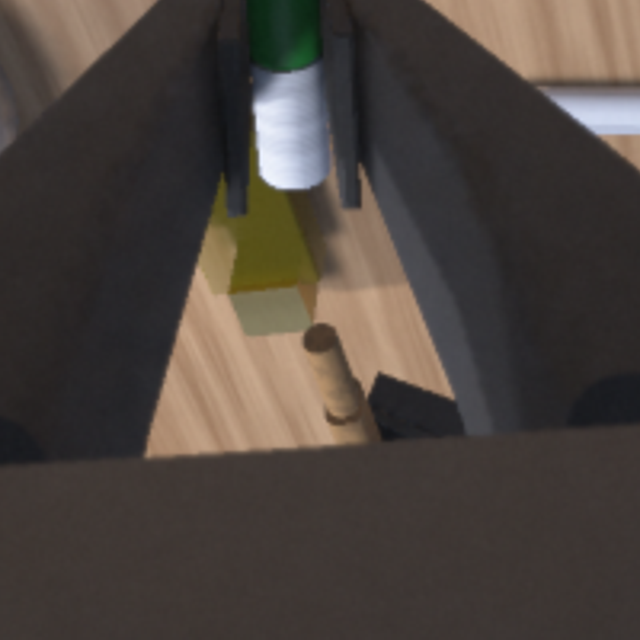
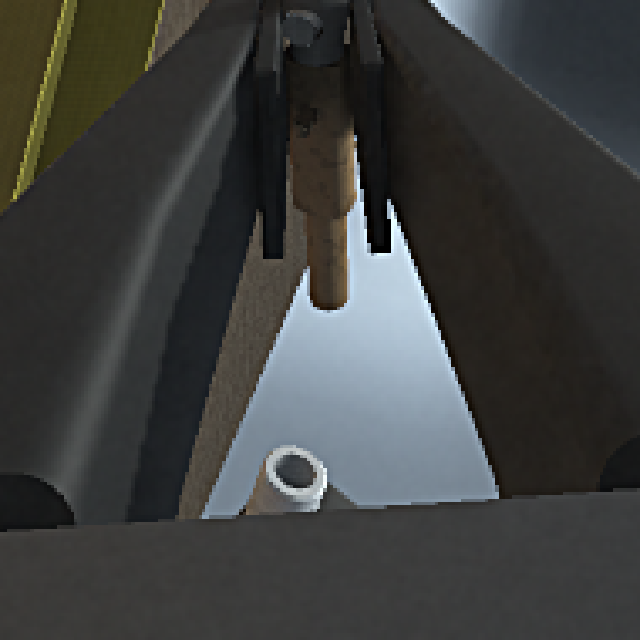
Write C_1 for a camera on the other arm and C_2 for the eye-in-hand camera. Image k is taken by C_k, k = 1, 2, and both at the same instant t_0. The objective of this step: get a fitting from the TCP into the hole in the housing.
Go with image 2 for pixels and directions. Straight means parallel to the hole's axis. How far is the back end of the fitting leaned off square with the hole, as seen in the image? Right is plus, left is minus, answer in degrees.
-17°
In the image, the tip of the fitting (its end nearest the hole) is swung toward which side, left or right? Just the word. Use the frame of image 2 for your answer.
right
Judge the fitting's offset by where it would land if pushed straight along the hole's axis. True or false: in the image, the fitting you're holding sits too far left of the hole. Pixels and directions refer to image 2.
True
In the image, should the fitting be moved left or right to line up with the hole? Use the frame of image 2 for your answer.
Right
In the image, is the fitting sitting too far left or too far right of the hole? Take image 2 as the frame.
Left
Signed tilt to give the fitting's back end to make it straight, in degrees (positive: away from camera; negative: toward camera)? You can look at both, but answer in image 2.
+7°
